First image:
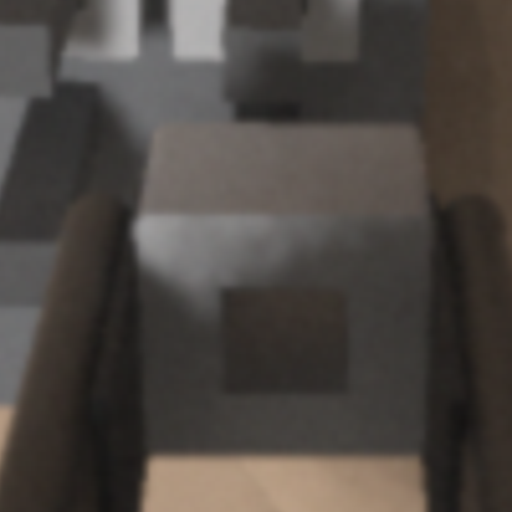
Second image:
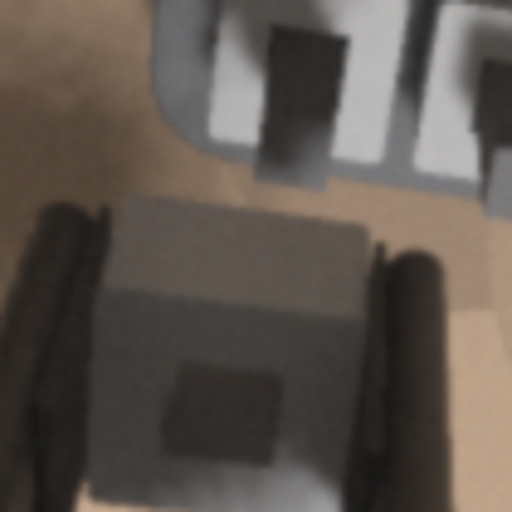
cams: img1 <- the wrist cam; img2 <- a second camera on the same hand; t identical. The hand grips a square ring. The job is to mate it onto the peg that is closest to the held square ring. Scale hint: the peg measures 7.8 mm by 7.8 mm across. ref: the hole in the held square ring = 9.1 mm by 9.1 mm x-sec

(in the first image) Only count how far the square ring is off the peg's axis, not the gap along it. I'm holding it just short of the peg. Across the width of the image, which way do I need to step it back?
To the left.
